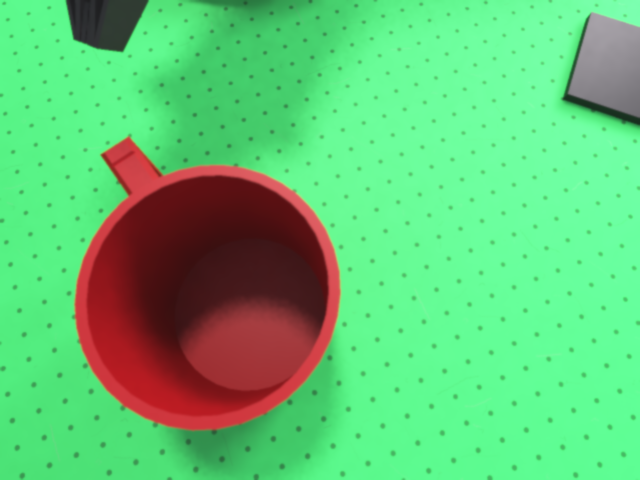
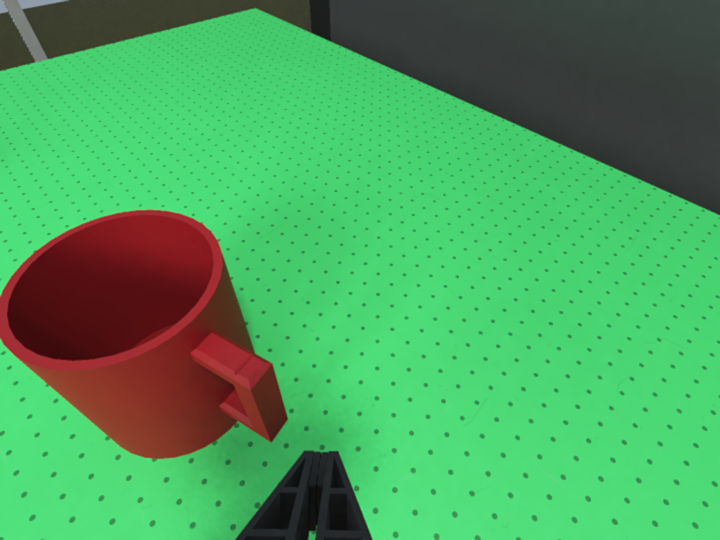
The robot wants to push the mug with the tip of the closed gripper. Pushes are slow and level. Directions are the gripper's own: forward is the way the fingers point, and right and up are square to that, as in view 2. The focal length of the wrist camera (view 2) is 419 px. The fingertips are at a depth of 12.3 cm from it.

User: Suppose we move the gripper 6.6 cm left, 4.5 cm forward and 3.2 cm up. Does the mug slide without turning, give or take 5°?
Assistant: Yes.
